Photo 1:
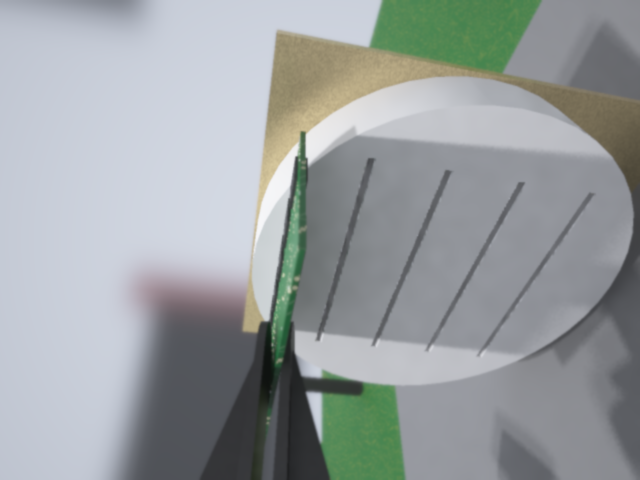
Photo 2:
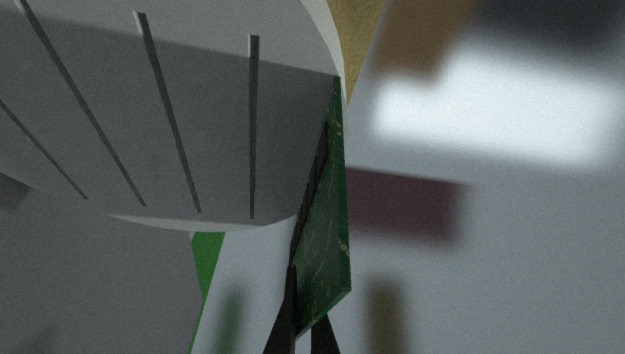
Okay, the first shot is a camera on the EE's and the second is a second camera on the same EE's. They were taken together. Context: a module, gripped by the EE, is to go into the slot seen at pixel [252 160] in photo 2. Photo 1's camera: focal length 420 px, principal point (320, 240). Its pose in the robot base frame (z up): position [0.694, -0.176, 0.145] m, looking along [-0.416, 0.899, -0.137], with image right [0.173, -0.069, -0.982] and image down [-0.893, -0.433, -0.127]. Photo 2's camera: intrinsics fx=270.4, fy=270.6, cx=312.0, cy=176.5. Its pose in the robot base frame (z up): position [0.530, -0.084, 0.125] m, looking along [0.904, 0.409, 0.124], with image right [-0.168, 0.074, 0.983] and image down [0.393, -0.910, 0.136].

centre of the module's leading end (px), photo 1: (283, 247)
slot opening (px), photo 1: (340, 266)
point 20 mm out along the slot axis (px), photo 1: (344, 306)
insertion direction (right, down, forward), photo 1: [-0.03, -0.63, 0.78]
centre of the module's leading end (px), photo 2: (308, 177)
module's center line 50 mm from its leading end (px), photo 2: (301, 320)
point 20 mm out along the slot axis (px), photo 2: (242, 207)
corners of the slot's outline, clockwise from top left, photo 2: (249, 42), (258, 44), (254, 217), (249, 216)
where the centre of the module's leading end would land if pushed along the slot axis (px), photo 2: (308, 177)
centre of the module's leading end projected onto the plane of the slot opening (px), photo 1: (283, 247)
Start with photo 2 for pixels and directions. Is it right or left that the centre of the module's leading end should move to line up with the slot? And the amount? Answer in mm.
left, 21.9 mm
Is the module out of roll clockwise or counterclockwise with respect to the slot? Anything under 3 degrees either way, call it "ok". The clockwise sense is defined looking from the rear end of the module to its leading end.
ok
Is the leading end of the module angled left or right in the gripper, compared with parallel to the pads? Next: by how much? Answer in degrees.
right, 2 degrees
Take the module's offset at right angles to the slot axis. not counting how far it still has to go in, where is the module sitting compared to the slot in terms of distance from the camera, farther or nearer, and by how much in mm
farther, 5.9 mm
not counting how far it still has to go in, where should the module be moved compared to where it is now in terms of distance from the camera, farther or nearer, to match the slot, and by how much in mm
nearer, 5.9 mm
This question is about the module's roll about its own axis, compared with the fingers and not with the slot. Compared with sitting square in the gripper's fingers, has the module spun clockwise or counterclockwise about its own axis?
clockwise
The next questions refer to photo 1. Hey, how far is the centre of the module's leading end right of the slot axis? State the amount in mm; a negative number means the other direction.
-20.5
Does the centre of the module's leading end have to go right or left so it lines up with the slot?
right
